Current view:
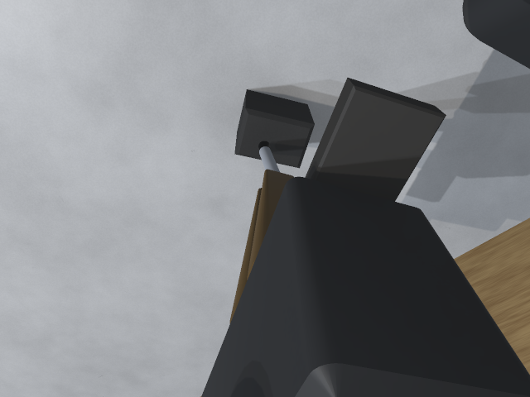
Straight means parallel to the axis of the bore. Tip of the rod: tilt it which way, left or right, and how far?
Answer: 8° to the right
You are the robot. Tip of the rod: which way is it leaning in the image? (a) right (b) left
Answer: b
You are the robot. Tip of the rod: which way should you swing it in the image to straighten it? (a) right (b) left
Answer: a
